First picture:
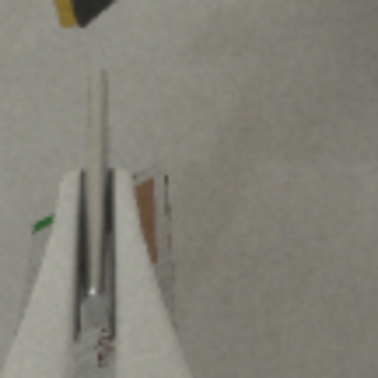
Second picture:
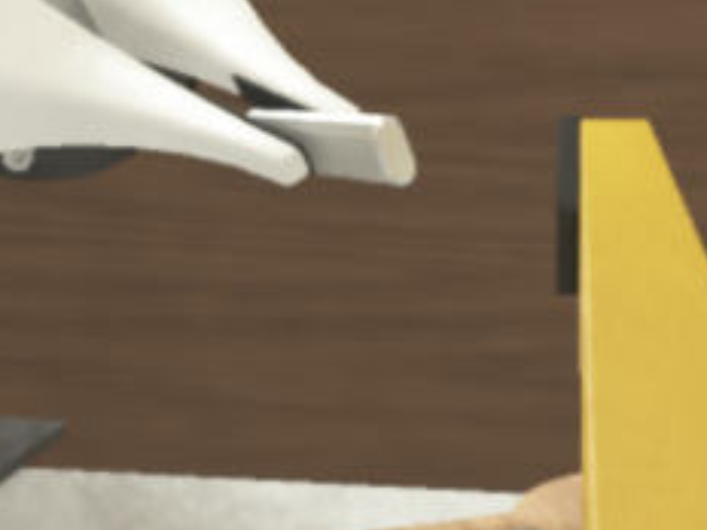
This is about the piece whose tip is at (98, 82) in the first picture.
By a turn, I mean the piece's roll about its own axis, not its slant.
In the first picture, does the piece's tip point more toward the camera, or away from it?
Away

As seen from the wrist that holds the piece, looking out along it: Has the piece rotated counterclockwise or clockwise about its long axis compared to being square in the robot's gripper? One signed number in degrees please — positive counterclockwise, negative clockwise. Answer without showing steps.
9

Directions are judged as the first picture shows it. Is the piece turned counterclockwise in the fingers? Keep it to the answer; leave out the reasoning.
Yes

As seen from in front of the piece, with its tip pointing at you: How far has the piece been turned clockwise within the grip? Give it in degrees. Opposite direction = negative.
9
